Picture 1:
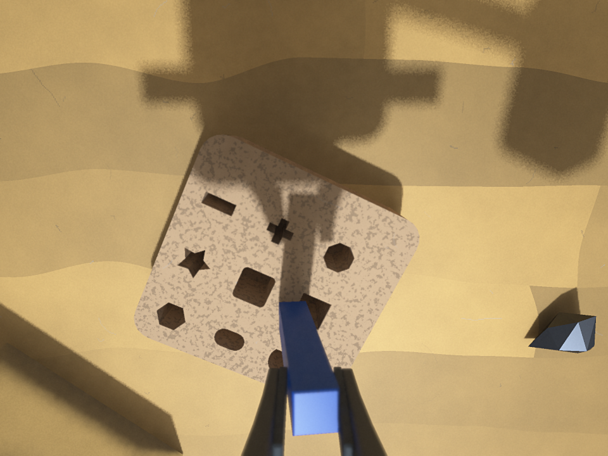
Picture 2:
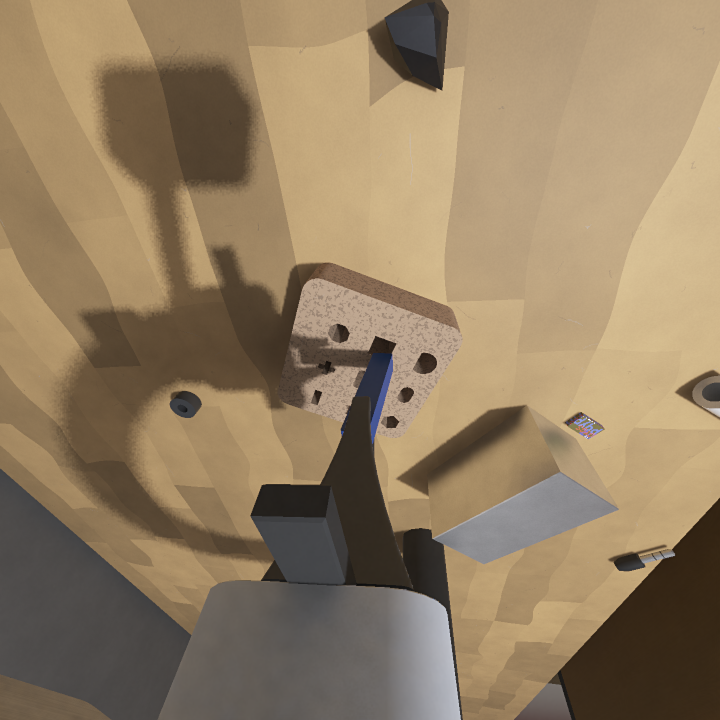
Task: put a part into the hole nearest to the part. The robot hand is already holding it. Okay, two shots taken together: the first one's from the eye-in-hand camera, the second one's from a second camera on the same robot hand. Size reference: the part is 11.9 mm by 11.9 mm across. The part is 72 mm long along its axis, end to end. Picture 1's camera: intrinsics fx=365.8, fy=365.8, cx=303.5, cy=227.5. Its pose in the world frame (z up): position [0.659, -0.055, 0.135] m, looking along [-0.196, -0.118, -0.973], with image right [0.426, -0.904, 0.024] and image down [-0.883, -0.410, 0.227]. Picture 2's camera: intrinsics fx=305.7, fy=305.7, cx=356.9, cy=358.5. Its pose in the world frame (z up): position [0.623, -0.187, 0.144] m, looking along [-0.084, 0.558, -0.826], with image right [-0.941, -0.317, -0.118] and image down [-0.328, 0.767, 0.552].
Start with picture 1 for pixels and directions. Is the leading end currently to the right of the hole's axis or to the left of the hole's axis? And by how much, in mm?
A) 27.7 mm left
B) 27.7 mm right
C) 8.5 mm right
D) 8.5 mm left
D
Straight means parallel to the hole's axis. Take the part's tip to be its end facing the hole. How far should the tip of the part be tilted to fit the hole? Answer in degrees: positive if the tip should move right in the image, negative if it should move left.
+6°
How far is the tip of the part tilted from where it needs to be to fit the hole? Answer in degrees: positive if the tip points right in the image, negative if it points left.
-6°
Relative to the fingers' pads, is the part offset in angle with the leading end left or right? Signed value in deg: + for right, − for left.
-6
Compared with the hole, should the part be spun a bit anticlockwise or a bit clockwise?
clockwise
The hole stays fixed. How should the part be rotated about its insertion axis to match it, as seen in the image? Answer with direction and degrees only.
clockwise 25 degrees
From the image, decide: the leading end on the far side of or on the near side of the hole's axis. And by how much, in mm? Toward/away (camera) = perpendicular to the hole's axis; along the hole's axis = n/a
Far side, 0.1 mm
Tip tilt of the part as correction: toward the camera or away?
As correction, the tip should be tilted 6° toward the camera.
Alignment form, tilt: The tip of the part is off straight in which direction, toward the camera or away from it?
The tip is off straight by 6° away from the camera.
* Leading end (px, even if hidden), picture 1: [292, 314]
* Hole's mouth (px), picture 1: [311, 311]
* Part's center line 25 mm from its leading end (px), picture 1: [297, 337]
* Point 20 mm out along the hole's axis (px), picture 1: [313, 334]
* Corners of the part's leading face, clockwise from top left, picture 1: [279, 302], [304, 301], [304, 325], [279, 326]
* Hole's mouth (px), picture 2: [381, 348]
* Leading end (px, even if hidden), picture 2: [383, 361]
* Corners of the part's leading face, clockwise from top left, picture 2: [374, 353], [391, 353], [392, 369], [375, 368]
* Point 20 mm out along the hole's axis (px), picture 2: [379, 367]
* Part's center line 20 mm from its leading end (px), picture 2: [377, 378]
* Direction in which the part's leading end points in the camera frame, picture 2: [0.24, -0.47, 0.85]
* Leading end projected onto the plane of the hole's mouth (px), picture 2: [383, 360]
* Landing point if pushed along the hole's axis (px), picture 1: [292, 312]
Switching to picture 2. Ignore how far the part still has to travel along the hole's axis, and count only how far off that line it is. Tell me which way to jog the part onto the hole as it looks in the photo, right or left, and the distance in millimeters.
Left, 1.7 millimeters
